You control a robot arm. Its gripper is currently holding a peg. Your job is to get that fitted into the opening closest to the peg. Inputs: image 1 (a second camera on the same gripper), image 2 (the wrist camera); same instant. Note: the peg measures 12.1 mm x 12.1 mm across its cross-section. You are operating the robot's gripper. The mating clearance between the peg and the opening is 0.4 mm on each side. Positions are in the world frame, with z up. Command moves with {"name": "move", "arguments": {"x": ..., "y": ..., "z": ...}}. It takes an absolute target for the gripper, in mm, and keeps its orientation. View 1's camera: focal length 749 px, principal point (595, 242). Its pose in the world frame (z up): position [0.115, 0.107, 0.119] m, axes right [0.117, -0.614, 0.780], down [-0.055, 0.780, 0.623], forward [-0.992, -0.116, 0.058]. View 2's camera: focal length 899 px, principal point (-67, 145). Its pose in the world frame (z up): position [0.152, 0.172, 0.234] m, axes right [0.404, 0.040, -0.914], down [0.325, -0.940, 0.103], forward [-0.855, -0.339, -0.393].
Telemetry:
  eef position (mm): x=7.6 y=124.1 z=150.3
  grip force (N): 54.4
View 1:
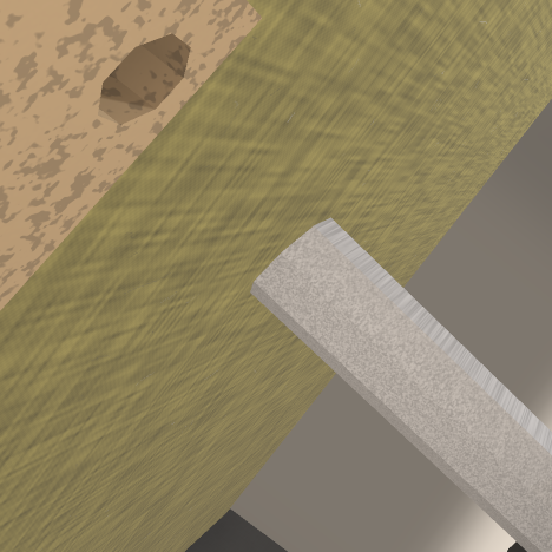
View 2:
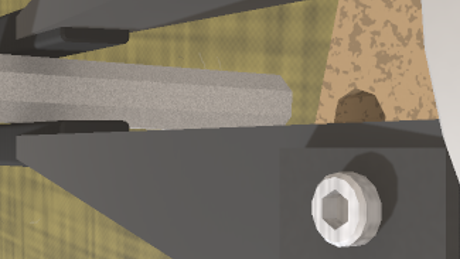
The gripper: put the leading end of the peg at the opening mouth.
{"name": "move", "arguments": {"x": 7.3, "y": 118.3, "z": 123.2}}
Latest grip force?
54.4 N
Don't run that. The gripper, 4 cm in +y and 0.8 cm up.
{"name": "move", "arguments": {"x": 7.6, "y": 164.1, "z": 158.3}}
